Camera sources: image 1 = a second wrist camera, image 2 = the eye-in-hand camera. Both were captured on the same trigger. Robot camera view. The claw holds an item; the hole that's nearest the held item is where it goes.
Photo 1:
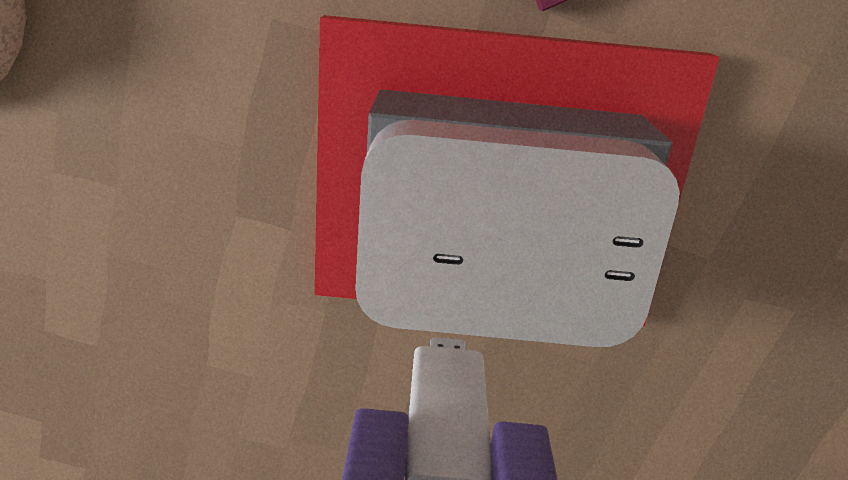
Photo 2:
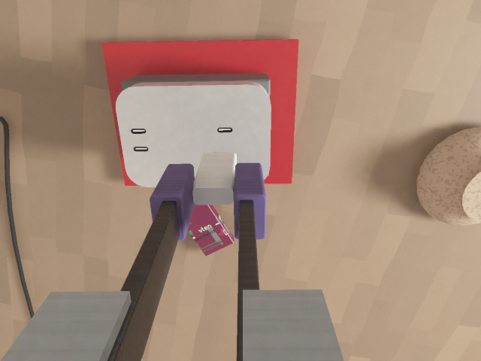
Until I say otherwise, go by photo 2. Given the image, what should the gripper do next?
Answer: It's lined up and straight, so slide it straight in.
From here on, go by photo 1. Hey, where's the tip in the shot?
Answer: (448,342)
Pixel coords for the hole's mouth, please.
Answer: (448,259)
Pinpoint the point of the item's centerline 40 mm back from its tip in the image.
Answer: (447,473)
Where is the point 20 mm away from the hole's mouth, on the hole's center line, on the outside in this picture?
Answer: (448,293)
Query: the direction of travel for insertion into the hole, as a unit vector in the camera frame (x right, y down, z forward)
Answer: [0.03, -0.42, 0.91]
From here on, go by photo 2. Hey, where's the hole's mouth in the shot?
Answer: (224,130)
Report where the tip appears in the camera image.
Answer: (220,154)
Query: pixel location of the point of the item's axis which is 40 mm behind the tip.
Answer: (214,191)
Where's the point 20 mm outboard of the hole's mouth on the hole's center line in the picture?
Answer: (223,140)
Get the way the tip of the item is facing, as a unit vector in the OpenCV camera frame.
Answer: [0.01, -0.40, 0.92]
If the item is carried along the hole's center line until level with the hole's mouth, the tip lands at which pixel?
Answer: (224,129)
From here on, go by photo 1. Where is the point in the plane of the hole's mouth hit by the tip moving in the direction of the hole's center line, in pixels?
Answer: (448,259)
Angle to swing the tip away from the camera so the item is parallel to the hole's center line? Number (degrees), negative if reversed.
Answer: 0
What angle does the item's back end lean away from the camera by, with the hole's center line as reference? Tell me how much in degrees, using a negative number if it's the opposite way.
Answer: 0
